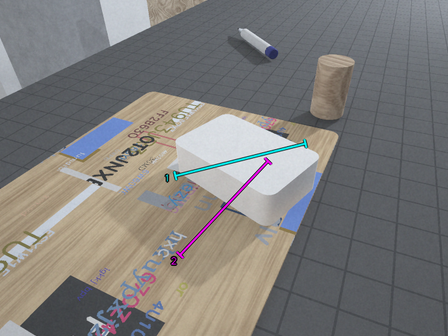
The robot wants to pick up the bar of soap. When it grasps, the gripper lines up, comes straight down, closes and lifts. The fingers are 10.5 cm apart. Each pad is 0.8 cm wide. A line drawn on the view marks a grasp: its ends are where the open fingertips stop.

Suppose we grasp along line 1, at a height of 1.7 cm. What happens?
It's held firmly, and lifts cleanly.
